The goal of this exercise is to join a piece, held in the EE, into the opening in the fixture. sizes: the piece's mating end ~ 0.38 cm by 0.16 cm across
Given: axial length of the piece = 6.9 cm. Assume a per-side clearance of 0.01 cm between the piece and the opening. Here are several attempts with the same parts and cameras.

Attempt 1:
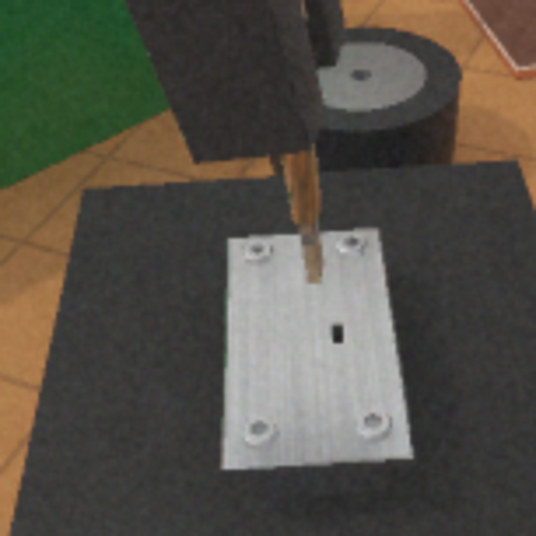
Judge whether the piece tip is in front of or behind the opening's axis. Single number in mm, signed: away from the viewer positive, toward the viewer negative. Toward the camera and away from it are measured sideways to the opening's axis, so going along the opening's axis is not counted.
-9

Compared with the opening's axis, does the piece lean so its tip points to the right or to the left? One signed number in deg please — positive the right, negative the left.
+4

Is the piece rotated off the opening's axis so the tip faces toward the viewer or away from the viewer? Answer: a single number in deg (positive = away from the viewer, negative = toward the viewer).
+3

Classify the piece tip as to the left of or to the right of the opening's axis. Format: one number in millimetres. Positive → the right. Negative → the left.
-3
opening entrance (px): (337, 333)
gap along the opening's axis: 21 mm

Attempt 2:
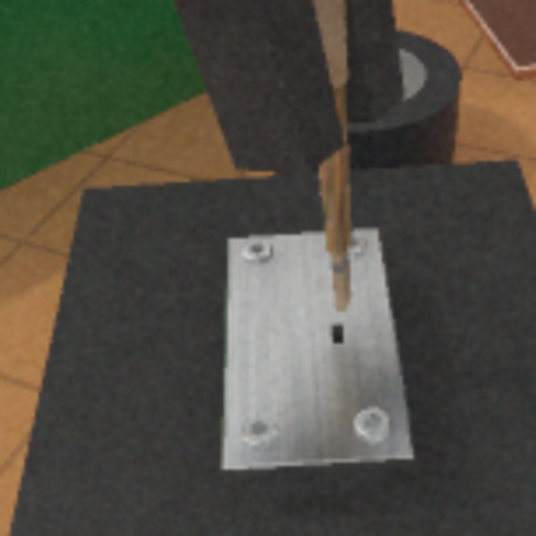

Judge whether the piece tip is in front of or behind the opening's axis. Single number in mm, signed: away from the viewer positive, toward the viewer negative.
+2

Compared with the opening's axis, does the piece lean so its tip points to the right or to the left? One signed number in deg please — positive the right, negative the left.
+2

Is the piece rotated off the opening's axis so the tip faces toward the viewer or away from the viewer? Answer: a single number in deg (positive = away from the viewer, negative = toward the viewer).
-7

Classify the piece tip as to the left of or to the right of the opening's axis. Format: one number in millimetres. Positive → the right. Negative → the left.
+1
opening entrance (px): (337, 333)
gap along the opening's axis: 5 mm

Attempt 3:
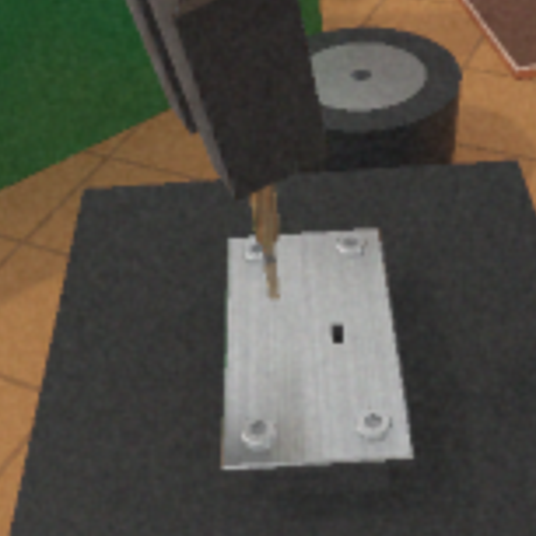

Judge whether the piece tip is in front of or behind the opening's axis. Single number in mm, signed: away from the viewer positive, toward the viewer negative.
0

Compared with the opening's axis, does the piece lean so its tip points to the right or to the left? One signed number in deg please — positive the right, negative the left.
0

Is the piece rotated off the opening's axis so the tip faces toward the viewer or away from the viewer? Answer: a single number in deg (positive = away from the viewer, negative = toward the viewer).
0

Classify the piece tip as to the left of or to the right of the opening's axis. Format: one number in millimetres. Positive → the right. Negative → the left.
-10
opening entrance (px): (337, 333)
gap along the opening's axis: 10 mm

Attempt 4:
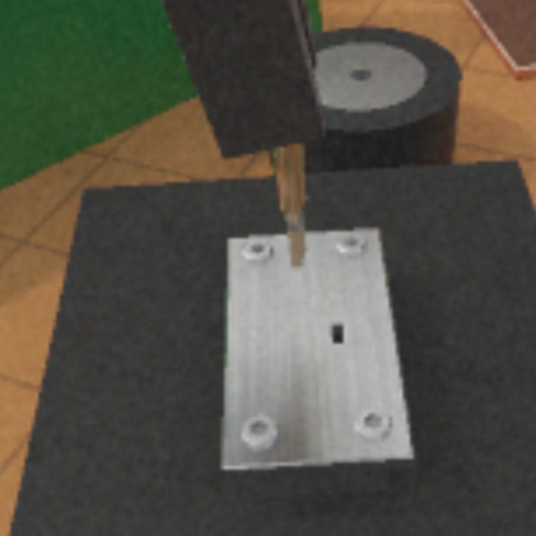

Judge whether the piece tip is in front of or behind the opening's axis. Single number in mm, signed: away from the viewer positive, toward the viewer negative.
+5

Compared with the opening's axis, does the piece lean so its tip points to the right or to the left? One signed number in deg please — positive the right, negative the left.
+1

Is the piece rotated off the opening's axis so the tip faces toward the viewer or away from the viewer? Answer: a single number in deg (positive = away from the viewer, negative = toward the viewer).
+1

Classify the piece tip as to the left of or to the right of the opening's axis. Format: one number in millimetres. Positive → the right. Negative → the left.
-6
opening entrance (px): (337, 333)
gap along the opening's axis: 12 mm

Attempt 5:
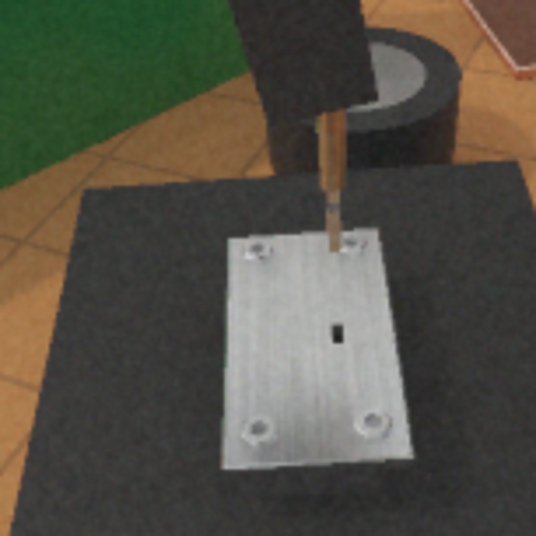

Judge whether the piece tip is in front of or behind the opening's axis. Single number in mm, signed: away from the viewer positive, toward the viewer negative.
0

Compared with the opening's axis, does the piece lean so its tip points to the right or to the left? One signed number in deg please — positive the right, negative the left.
0

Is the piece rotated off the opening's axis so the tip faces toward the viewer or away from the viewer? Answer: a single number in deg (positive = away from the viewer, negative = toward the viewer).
0

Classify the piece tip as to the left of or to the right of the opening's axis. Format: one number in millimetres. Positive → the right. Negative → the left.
0
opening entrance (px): (337, 333)
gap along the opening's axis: 19 mm

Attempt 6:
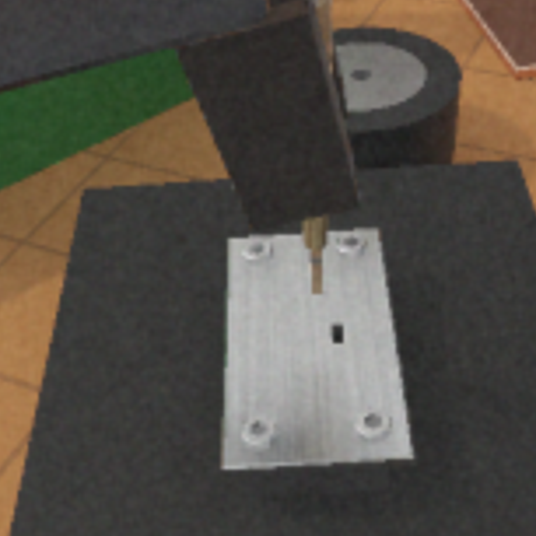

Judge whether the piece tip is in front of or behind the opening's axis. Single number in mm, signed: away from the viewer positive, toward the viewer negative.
0

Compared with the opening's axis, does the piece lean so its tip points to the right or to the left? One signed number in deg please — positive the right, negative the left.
-1

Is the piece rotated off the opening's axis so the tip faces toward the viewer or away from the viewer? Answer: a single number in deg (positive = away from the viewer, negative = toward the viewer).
+10

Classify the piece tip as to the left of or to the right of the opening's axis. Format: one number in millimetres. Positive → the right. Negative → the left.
-3
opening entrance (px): (337, 333)
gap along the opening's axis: 11 mm
